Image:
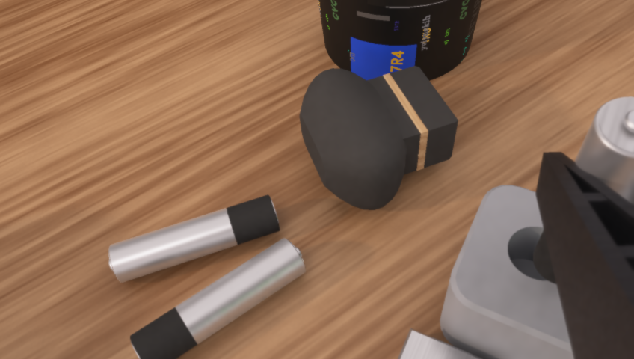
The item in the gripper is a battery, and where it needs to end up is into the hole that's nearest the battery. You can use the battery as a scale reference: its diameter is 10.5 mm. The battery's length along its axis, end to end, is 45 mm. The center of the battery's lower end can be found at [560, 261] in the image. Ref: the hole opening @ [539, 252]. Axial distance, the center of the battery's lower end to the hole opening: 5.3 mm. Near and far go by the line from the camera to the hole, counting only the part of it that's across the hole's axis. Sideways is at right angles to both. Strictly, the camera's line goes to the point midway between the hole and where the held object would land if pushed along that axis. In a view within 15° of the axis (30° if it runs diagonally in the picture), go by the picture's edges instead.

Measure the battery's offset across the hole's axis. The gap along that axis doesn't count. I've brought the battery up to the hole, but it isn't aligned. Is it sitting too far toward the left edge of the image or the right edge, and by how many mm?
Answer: The right edge, 4 mm

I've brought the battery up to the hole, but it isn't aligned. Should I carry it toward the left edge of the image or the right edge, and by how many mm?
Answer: The left edge, 4 mm

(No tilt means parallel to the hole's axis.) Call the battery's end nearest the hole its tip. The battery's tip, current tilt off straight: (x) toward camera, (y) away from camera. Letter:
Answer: y

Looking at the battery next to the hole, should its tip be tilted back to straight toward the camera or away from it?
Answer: Its tip should be tilted back toward the camera.

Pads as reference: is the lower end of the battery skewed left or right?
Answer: right

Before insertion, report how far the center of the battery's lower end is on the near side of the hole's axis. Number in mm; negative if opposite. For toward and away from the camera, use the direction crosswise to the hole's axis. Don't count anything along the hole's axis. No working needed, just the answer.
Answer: 3

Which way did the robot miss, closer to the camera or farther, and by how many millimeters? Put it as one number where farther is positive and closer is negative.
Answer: -3 mm
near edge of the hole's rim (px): [527, 276]
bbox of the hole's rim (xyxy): [507, 226, 573, 280]
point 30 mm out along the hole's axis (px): [582, 163]
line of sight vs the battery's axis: 28°
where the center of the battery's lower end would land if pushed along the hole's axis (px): [553, 274]
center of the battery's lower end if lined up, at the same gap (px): [546, 239]
